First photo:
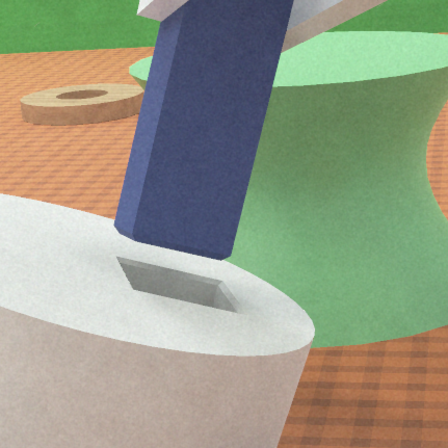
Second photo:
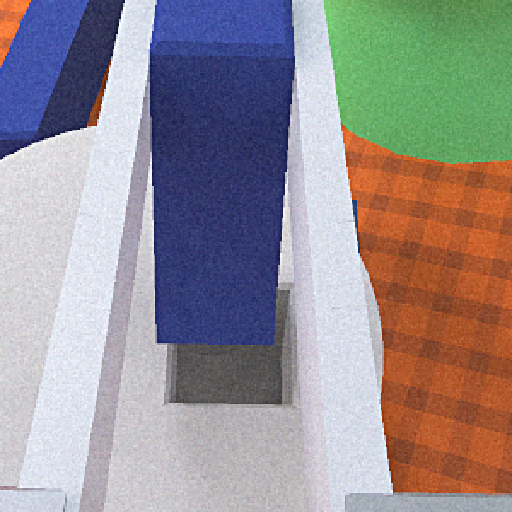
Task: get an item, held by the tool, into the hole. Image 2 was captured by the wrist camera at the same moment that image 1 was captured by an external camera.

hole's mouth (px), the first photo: (180, 284)
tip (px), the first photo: (168, 246)
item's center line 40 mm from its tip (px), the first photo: (222, 21)
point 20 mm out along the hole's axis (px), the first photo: (212, 175)
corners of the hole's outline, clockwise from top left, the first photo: (120, 258), (219, 281), (242, 313), (136, 289)
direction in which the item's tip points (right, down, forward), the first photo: [-0.23, 0.96, 0.15]
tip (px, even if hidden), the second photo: (216, 300)
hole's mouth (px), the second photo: (232, 341)
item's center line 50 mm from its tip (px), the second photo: (222, 58)
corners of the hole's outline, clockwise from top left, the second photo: (176, 284), (290, 287), (293, 402), (169, 400)
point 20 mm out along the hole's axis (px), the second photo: (236, 278)
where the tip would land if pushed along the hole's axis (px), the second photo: (215, 315)
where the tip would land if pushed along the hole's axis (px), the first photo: (160, 274)
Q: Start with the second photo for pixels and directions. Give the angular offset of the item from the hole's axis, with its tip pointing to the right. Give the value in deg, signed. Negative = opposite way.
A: 0.8
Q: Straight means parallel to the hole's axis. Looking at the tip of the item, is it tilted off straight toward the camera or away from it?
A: Toward
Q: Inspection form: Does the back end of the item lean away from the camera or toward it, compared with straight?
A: The back end leans 9.8° away from the camera.
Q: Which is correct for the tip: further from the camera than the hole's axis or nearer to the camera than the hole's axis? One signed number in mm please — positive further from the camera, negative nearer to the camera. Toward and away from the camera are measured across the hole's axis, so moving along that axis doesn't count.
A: 4.2
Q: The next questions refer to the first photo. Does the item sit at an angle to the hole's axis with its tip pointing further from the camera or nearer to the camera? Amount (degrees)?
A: nearer, 9.4°
